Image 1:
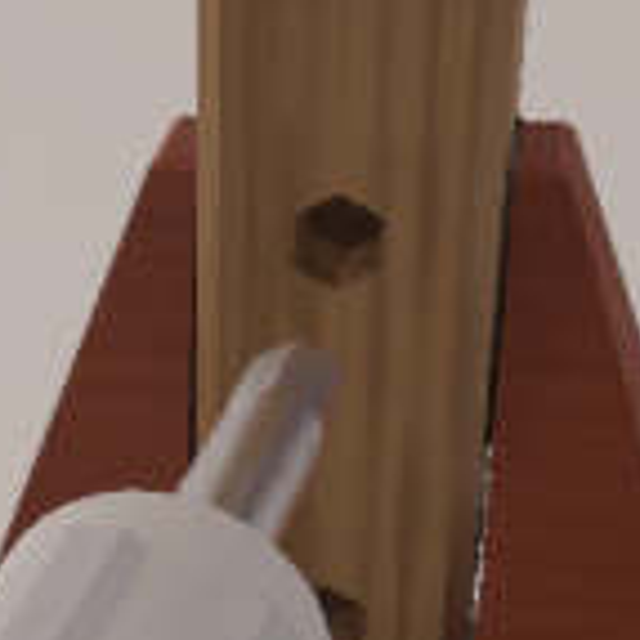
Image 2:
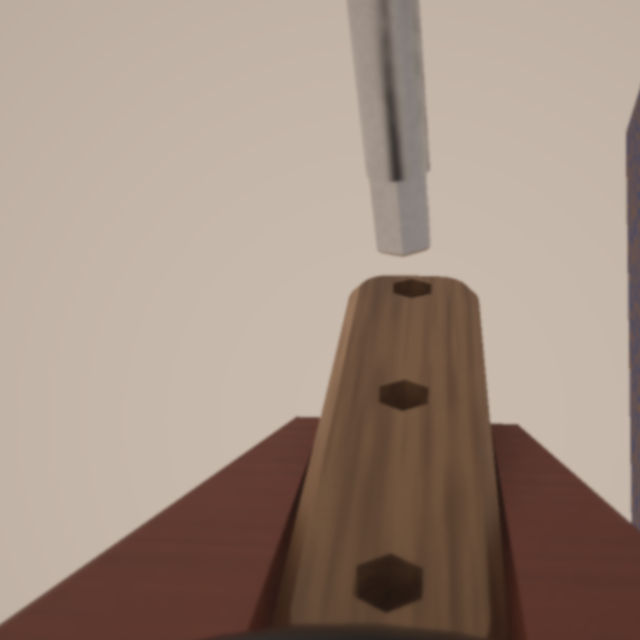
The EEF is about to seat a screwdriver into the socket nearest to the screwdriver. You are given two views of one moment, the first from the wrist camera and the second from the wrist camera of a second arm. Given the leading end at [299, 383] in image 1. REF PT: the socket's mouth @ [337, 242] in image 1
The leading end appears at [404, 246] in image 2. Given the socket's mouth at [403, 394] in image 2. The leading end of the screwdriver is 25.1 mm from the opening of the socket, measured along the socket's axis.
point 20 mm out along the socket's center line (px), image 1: [308, 336]
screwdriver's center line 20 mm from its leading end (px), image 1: [237, 499]
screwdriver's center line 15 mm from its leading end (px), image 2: [394, 130]
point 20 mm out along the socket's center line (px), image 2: [405, 276]
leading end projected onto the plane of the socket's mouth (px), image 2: [402, 401]
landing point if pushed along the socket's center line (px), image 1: [336, 262]
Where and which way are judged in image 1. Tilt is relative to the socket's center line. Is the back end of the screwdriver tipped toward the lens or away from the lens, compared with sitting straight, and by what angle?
Away from the lens, 2°
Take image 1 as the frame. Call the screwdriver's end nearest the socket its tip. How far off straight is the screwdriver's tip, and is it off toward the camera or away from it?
2°, toward the camera
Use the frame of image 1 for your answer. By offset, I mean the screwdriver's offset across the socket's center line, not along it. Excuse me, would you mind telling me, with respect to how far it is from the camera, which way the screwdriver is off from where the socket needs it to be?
Too far from the camera
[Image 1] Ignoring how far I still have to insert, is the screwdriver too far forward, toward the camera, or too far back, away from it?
It's too far back.
